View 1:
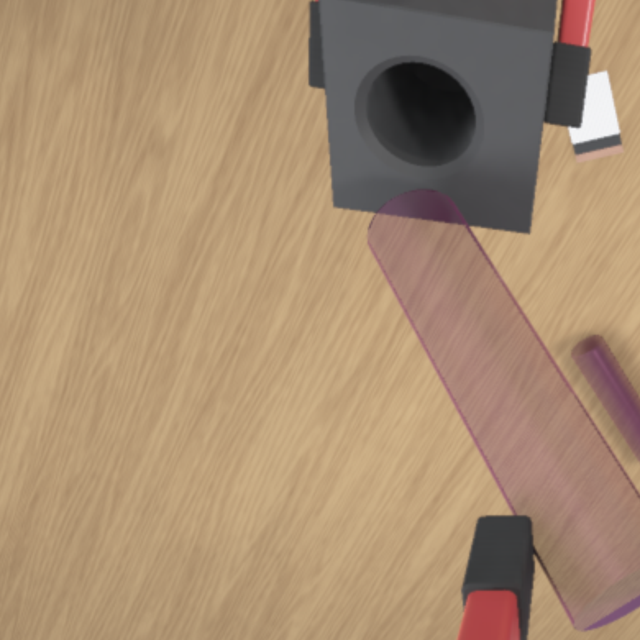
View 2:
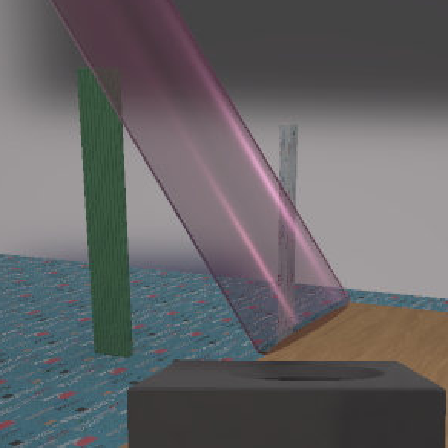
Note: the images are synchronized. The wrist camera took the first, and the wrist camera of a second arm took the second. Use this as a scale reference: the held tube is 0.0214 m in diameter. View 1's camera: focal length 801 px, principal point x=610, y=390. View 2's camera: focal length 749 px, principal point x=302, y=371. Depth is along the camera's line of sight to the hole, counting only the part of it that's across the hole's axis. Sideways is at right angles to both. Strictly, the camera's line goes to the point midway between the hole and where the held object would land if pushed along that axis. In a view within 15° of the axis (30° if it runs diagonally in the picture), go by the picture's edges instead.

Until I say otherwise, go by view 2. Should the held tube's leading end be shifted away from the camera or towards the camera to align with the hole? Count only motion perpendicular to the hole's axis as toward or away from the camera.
Towards
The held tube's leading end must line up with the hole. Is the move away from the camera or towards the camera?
Towards
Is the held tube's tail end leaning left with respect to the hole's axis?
Yes
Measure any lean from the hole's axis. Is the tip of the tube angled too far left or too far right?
Too far right
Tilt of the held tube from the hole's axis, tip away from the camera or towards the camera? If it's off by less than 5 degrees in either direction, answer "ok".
Towards
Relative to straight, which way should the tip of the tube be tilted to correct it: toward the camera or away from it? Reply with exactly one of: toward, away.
away
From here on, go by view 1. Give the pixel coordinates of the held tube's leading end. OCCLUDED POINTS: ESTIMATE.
x=412, y=225
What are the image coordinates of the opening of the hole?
x=420, y=120
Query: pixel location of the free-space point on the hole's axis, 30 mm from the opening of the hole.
x=394, y=190
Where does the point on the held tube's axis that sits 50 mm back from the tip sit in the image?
x=508, y=389
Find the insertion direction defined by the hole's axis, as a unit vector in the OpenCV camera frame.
[-0.02, -0.68, 0.73]
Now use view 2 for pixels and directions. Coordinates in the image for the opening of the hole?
x=306, y=372
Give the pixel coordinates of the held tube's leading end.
x=306, y=330
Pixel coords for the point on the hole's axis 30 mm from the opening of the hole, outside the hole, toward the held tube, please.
x=307, y=195
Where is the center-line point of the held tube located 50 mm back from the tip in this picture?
x=181, y=120
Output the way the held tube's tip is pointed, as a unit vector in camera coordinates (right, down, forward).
[0.51, 0.86, -0.05]
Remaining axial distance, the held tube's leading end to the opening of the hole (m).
0.006 m
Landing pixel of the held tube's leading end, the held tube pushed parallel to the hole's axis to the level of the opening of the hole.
x=306, y=361
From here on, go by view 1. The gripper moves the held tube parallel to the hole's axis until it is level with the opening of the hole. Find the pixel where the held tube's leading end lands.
x=416, y=211
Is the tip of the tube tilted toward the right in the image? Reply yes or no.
no
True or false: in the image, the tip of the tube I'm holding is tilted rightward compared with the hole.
False
